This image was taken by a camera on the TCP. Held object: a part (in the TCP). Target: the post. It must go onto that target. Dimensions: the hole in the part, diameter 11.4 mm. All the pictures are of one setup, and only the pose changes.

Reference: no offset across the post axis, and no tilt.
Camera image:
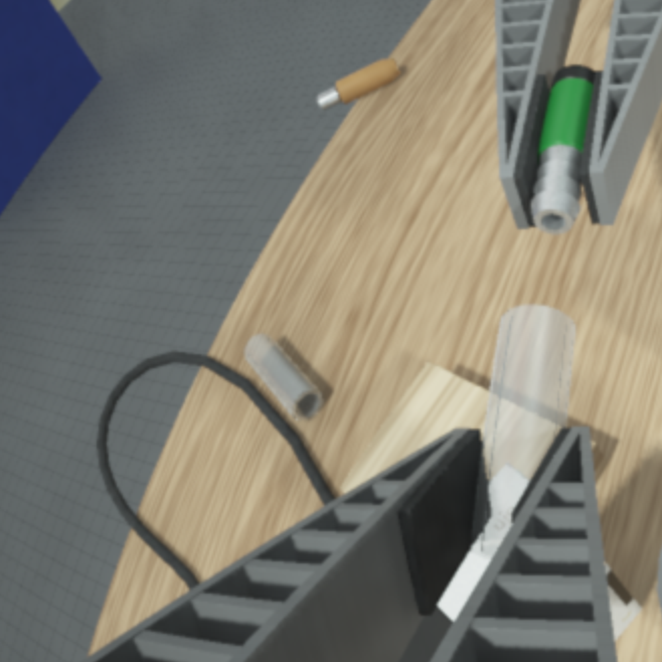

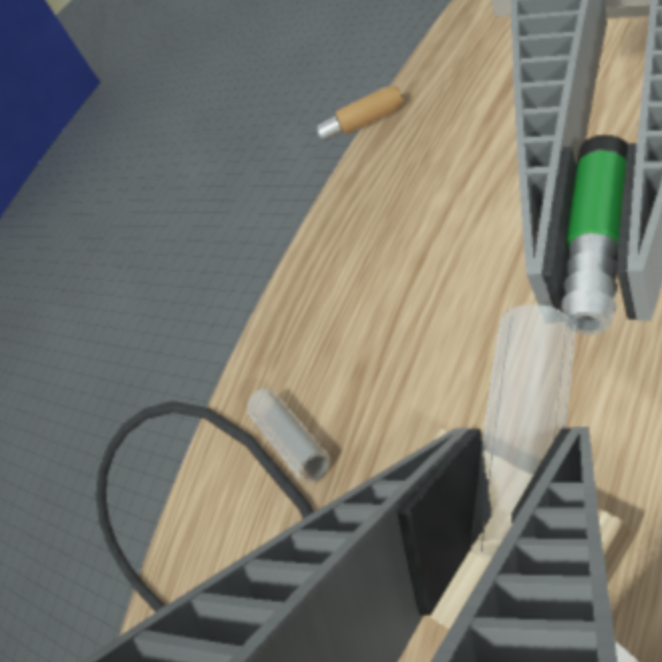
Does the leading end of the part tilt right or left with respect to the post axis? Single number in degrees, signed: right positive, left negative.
0
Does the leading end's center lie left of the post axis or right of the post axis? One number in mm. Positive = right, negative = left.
-9.7
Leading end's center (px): (538, 325)

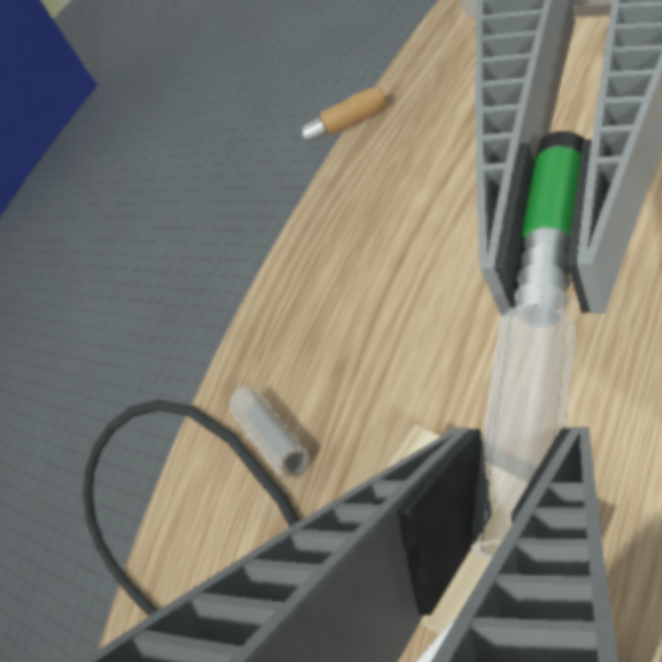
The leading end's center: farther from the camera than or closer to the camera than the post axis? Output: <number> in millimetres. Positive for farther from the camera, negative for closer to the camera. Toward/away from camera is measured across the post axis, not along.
0.0
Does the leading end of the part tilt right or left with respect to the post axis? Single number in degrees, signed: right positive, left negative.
0
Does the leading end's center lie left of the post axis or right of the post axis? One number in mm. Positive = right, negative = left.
0.0
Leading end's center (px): (538, 325)

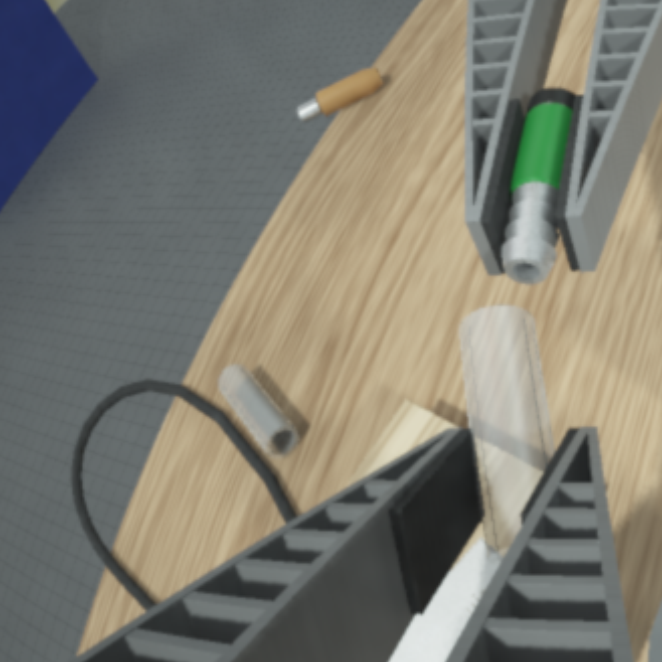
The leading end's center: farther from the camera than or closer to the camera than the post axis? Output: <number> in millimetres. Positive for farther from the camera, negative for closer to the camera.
+9.5
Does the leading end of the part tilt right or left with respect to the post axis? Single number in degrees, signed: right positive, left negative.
-14
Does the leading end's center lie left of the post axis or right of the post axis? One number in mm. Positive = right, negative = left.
-4.0
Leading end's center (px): (496, 325)

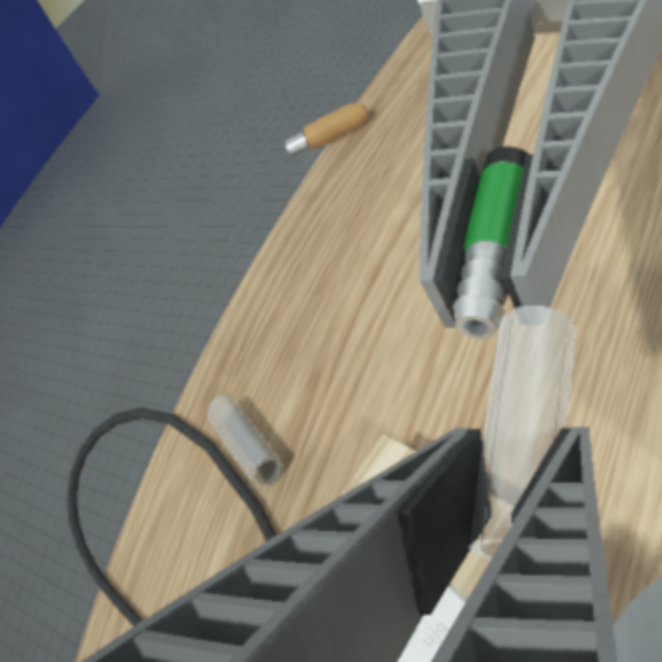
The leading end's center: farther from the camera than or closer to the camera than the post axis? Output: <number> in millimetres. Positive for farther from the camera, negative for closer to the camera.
-6.3
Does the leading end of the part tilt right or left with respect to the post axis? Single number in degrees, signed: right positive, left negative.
0
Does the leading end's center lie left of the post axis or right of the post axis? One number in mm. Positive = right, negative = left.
+12.6
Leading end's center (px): (538, 326)

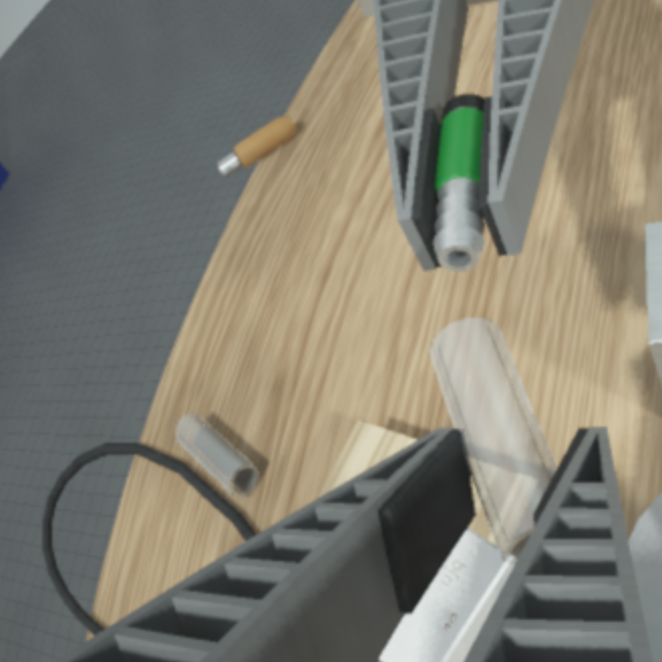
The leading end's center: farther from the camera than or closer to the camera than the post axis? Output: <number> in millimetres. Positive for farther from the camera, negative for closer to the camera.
+5.2
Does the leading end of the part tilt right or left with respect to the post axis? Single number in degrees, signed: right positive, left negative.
-16
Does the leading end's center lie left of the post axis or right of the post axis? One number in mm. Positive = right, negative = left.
+2.0
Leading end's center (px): (465, 342)

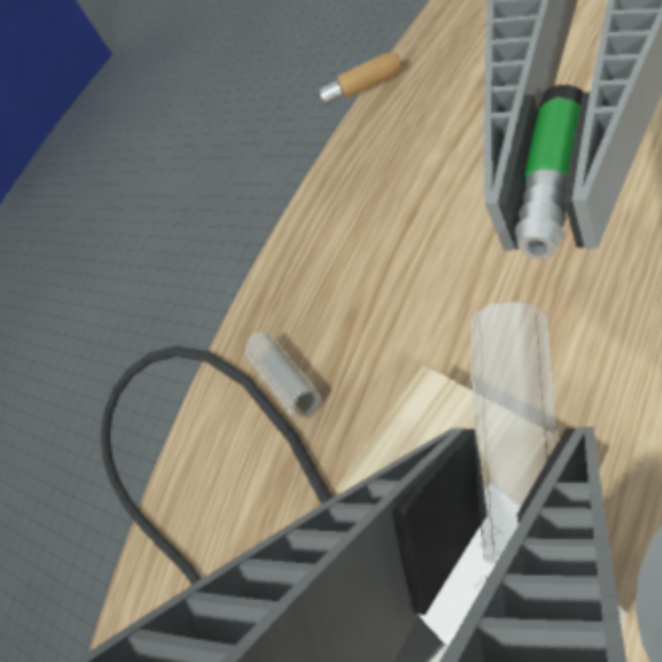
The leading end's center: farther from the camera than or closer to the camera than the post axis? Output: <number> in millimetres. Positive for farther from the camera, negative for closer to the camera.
-7.7
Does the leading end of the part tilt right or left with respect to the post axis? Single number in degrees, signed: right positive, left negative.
-11
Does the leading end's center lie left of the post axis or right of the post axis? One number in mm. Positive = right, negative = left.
-3.2
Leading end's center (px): (508, 320)

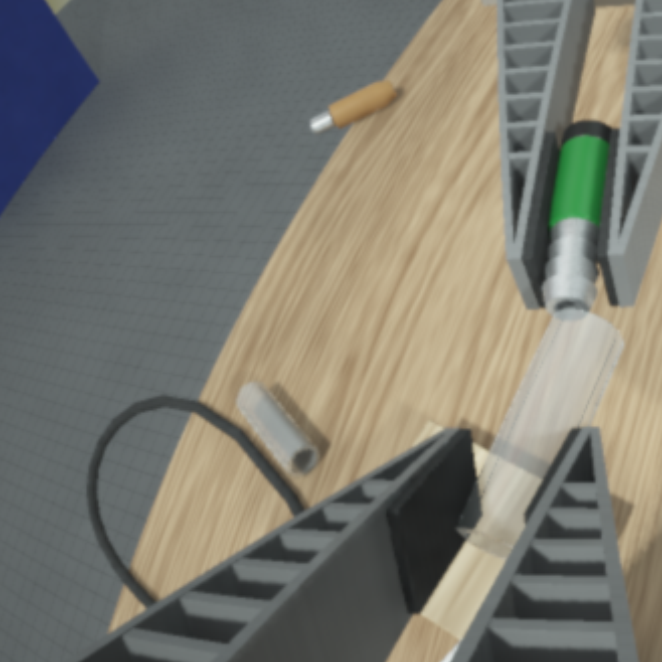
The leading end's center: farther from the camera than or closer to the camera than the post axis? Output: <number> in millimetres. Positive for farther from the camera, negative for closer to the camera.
+3.9
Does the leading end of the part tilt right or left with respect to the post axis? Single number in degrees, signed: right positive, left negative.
+17
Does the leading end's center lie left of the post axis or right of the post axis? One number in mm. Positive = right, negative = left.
+4.5
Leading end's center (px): (588, 331)
